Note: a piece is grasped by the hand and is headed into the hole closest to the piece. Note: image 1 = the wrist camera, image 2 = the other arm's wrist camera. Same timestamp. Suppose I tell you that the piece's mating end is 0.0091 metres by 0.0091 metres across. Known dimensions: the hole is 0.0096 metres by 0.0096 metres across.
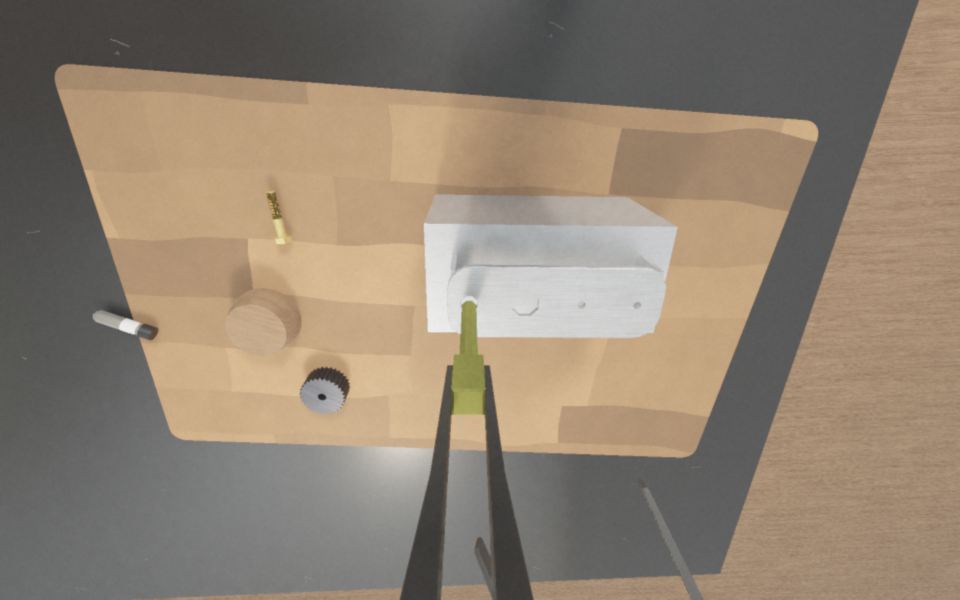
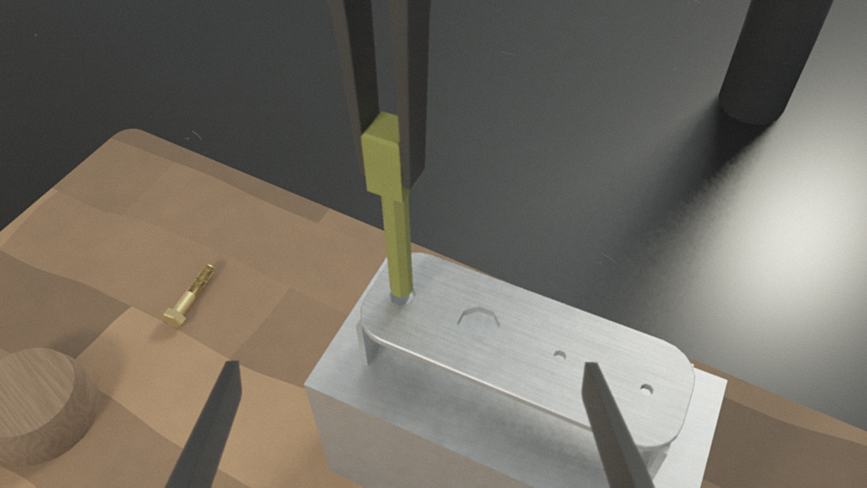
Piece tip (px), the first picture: (469, 307)
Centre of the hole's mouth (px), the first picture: (469, 304)
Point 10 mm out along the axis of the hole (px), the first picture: (469, 311)
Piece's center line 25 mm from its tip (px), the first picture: (468, 327)
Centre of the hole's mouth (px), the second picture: (402, 294)
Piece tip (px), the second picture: (401, 288)
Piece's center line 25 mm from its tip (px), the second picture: (398, 250)
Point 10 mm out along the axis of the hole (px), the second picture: (401, 280)
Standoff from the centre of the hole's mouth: 4.4 mm
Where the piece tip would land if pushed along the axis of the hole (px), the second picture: (401, 294)
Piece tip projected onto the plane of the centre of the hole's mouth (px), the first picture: (469, 304)
